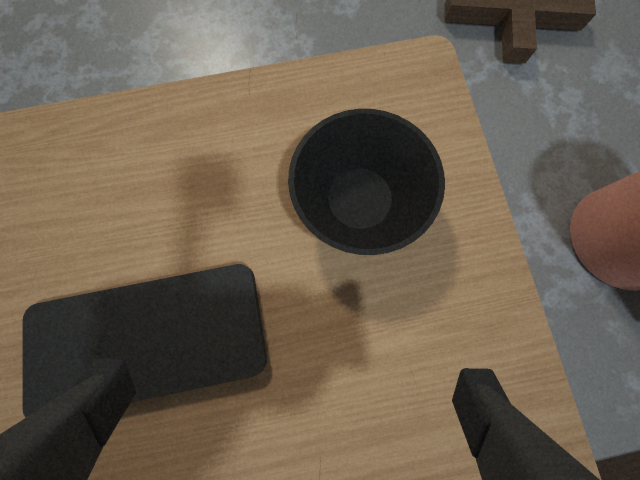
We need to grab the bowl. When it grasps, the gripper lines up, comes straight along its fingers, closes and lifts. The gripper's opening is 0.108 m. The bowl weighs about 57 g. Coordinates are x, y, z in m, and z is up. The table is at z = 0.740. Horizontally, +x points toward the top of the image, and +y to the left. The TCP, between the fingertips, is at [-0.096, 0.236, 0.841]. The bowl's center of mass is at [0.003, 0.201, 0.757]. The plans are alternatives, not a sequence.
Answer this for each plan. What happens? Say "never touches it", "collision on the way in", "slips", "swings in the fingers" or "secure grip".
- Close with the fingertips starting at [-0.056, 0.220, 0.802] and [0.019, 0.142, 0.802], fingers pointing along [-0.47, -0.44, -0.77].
never touches it
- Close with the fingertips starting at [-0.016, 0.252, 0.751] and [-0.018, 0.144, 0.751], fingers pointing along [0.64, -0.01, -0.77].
slips
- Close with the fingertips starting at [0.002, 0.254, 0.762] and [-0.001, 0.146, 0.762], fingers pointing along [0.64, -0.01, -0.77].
secure grip
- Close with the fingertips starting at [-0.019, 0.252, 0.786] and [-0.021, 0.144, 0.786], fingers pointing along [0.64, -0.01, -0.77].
never touches it
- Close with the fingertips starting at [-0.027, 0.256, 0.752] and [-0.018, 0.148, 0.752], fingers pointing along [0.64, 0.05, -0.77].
slips
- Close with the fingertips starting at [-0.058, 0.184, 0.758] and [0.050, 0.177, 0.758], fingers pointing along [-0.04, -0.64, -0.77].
secure grip
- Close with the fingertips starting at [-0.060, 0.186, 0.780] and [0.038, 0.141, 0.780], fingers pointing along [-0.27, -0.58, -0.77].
slips
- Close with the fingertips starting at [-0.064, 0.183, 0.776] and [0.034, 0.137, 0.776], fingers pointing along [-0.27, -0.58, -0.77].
slips
